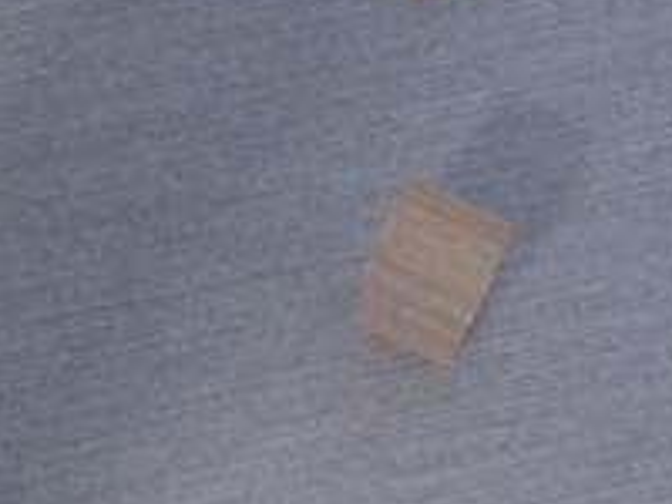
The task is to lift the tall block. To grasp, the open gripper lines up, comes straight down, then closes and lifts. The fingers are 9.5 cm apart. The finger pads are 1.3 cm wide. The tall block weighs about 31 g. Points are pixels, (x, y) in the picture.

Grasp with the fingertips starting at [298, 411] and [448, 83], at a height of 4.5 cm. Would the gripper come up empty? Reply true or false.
false
